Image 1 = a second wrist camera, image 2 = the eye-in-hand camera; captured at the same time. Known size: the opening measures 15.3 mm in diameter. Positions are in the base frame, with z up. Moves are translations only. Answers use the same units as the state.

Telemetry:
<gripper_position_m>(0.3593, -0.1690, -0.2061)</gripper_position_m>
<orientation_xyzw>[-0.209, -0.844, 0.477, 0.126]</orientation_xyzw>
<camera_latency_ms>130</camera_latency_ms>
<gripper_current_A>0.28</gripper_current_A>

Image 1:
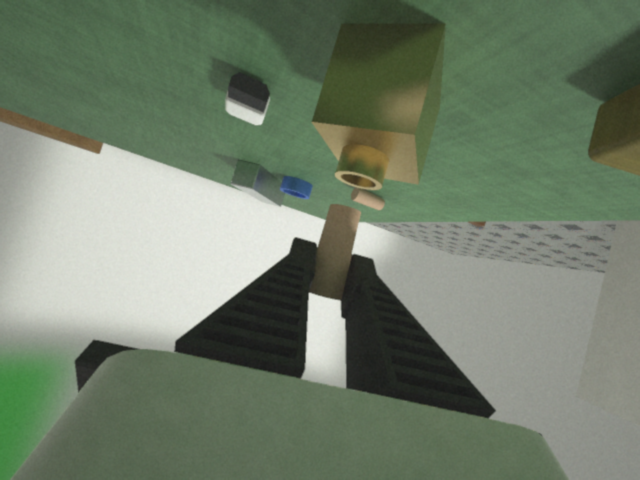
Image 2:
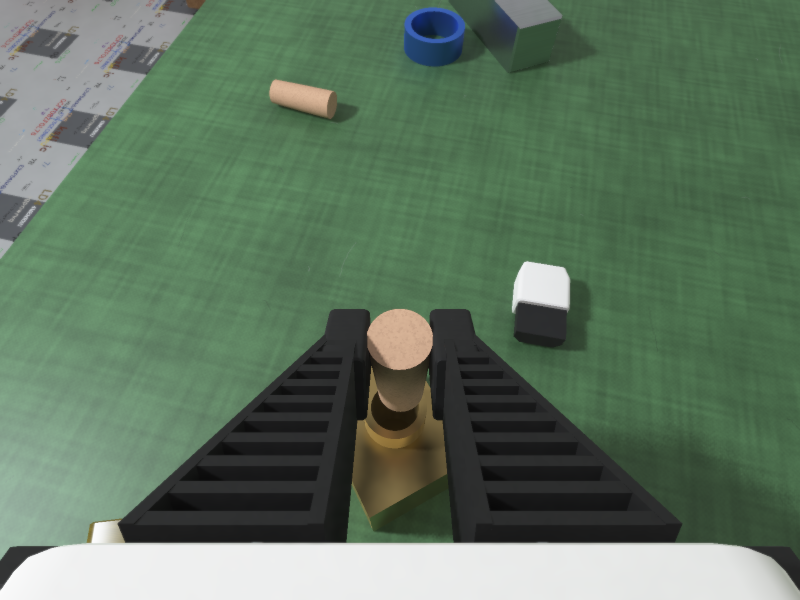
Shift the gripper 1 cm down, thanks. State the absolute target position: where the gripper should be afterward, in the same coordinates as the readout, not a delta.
(0.3593, -0.1690, -0.2161)
